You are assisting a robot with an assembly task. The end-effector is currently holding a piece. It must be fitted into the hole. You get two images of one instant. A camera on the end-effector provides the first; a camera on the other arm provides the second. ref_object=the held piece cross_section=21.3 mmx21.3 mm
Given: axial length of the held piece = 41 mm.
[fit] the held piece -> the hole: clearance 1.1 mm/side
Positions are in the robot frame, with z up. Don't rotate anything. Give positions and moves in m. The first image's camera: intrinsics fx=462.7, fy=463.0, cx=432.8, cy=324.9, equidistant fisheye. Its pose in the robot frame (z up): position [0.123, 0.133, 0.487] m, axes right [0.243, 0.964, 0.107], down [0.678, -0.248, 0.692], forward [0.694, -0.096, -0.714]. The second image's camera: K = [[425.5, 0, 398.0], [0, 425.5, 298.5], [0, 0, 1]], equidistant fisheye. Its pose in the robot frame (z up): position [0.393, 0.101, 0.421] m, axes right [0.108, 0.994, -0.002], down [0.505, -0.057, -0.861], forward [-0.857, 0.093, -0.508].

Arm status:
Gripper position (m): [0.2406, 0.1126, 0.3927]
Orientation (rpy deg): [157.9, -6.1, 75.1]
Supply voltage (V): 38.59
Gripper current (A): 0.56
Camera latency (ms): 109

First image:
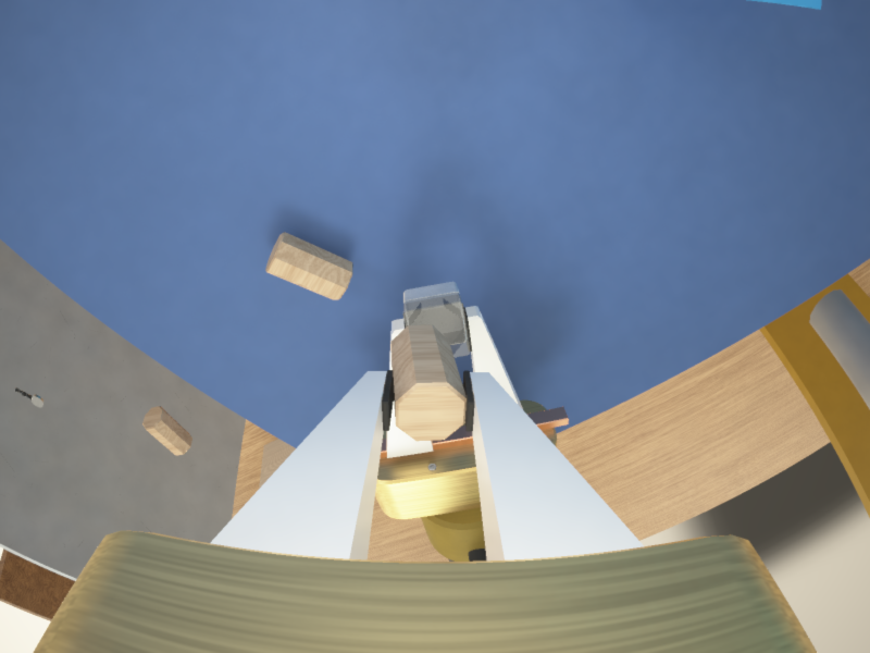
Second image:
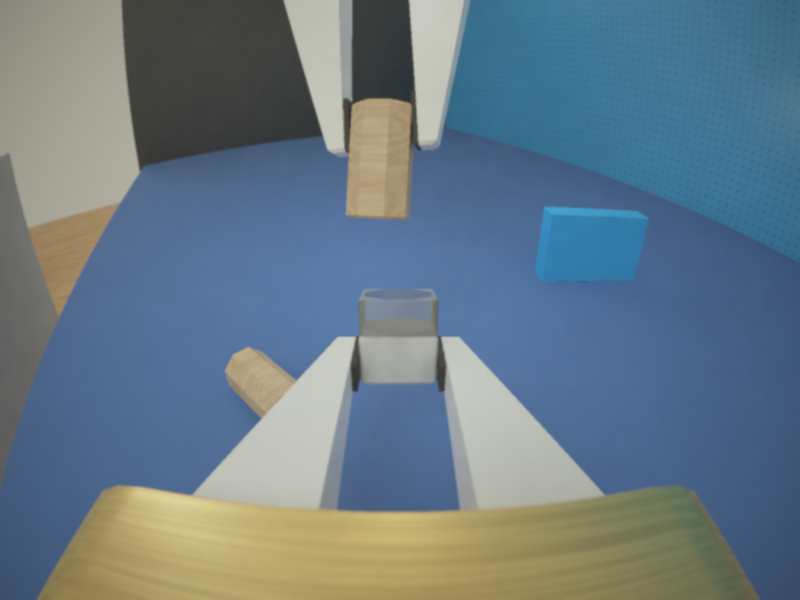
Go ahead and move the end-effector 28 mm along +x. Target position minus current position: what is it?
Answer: [0.0280, 0.0000, 0.0000]
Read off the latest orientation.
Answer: [157.9, -6.1, 75.1]
